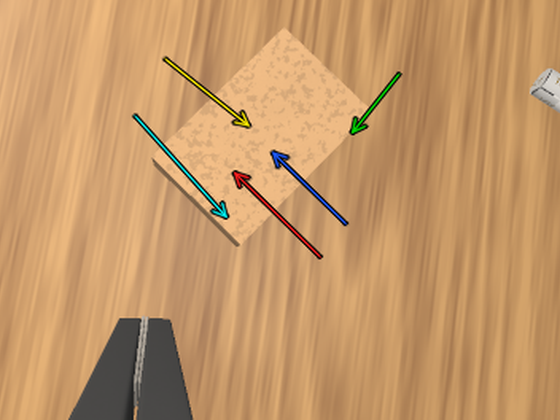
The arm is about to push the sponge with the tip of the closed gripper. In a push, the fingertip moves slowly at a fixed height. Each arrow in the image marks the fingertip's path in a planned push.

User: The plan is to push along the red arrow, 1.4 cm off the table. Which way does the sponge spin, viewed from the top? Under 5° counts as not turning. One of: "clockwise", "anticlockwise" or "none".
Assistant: clockwise
